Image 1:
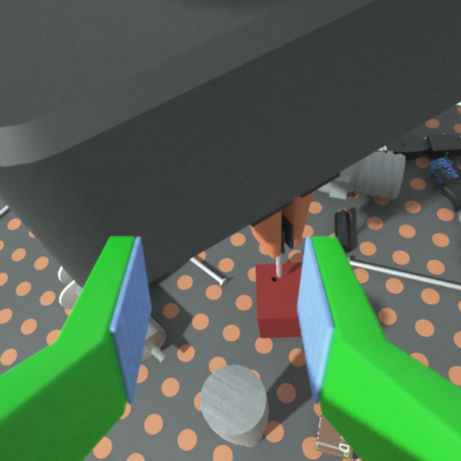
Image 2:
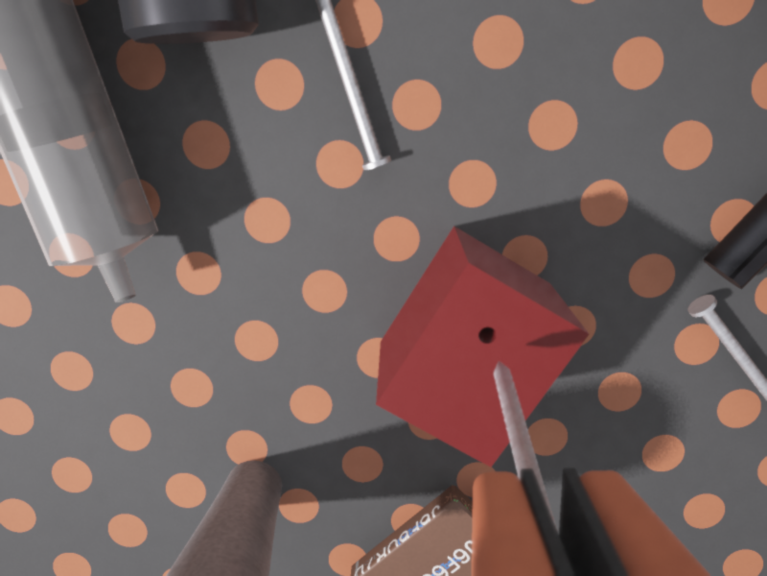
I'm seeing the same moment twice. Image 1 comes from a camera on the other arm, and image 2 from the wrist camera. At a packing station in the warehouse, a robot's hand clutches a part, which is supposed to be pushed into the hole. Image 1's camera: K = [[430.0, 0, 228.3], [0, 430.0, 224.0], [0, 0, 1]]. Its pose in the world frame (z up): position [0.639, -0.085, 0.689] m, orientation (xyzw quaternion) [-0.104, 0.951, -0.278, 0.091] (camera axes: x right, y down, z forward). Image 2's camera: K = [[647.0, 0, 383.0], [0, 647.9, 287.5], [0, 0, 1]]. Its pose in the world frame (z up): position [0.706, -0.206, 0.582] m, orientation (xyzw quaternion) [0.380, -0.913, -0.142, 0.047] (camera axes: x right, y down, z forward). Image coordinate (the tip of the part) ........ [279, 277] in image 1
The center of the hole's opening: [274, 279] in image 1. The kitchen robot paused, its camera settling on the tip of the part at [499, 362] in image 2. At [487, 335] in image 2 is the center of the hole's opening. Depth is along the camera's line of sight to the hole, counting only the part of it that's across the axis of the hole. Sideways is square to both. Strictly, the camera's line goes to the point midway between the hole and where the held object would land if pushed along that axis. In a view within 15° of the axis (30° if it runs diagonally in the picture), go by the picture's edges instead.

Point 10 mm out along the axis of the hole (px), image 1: [273, 270]
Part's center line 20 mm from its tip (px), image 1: [279, 261]
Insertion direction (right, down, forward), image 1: [0.11, 0.55, 0.83]
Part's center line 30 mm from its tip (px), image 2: [526, 464]
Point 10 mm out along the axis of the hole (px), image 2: [495, 357]
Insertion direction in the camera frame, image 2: [0.02, -0.29, 0.96]
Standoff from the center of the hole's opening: 5 mm
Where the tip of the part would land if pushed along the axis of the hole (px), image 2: [495, 350]
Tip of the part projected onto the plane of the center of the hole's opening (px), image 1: [279, 281]

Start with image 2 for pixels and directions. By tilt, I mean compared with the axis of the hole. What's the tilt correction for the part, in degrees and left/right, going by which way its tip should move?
2° left

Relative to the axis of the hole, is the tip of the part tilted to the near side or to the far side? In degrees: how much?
Near side, 2°

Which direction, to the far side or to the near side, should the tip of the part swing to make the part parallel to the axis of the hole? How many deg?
Far side, 2°

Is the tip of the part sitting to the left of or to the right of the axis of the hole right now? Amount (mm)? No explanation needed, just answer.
0 mm

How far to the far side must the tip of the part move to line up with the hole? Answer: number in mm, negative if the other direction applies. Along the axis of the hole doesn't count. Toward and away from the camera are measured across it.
-3

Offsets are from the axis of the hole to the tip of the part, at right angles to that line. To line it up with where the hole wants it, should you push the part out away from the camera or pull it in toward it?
Pull in

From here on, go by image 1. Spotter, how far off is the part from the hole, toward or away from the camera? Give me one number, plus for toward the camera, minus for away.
+2 mm
